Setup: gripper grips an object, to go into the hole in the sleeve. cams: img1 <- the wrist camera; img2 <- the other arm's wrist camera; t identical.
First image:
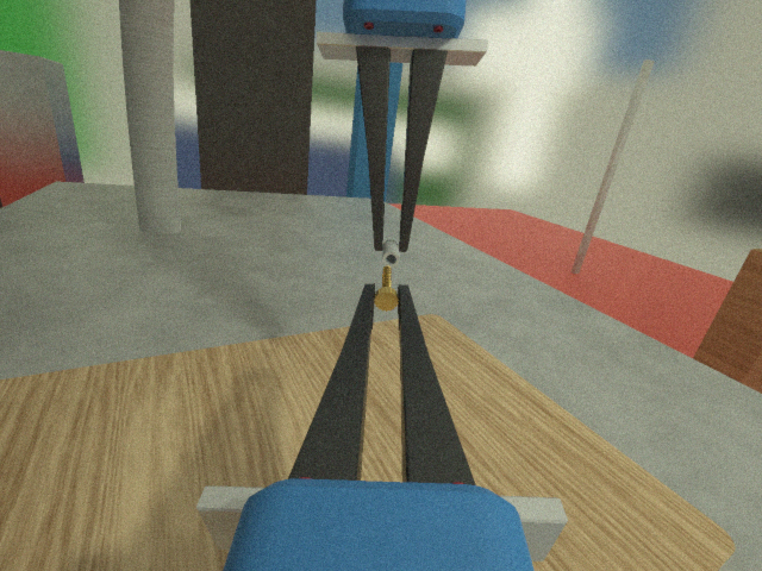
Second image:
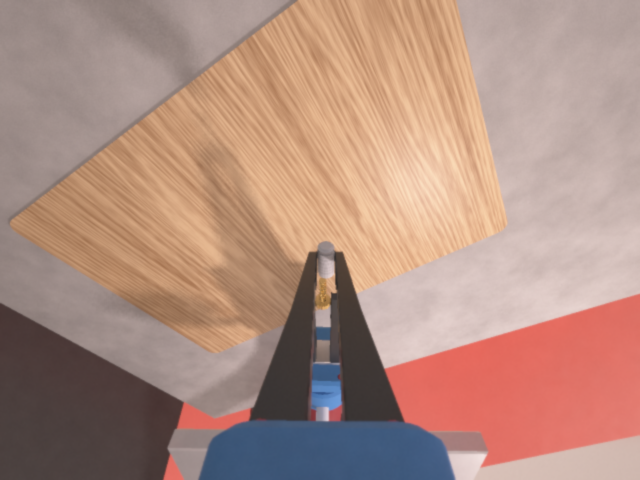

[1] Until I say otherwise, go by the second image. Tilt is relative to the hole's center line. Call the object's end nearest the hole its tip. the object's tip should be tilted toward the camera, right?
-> no
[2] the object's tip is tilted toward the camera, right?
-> yes
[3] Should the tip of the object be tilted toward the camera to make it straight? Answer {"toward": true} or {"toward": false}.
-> {"toward": false}
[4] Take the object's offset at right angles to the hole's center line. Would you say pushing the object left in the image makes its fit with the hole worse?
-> Yes
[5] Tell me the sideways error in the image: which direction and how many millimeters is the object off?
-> Left, 2 mm
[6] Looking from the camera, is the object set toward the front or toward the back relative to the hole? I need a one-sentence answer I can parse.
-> It is set toward the back.
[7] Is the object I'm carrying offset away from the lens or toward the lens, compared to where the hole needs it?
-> It's offset away from the lens.
